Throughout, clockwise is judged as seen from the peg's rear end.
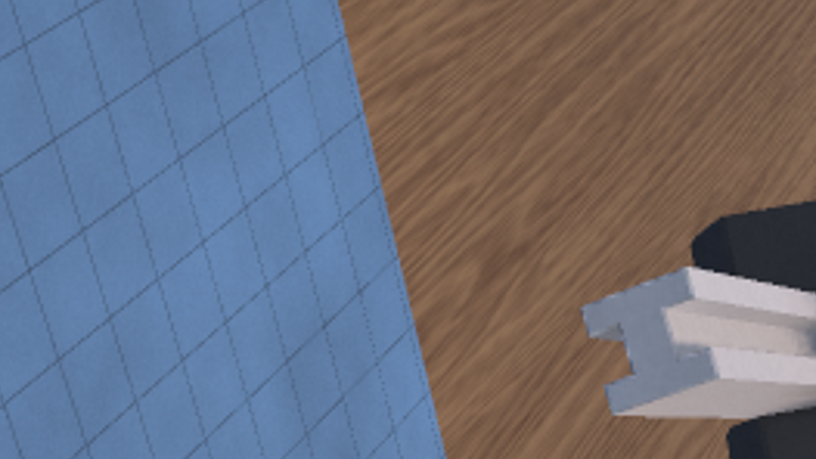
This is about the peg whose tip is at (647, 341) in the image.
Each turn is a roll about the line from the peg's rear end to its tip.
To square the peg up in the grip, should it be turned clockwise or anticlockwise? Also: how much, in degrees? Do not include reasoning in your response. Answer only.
7° anticlockwise
